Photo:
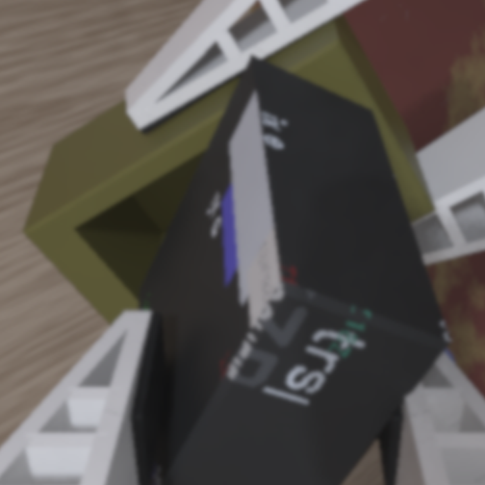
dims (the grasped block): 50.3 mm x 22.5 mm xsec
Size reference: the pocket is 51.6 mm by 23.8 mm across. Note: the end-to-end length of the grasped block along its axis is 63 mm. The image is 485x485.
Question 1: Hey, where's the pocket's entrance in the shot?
(226, 209)

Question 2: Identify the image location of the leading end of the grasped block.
(248, 202)

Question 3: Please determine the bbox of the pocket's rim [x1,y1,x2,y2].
[73, 83, 379, 316]

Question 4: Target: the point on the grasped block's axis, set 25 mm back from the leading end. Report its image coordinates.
(256, 284)

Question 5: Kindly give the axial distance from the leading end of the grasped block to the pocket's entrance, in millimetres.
3.3

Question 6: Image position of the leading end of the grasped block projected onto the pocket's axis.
(226, 218)

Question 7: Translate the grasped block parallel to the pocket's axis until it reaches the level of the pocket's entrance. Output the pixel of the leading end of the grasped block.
(248, 193)

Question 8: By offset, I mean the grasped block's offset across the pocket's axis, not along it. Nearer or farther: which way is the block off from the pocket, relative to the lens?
Nearer

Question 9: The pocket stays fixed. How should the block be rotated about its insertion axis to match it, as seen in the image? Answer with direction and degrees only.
clockwise 32 degrees

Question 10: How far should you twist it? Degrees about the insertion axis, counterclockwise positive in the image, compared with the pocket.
-32

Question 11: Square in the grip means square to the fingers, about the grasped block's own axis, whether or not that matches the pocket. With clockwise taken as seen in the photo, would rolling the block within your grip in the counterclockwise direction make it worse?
No

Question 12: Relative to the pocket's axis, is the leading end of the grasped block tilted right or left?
left

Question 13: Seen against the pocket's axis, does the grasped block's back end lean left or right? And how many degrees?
2° right

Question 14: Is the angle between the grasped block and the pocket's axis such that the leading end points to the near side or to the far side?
near side

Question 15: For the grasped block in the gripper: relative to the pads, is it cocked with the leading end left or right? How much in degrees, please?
4° left
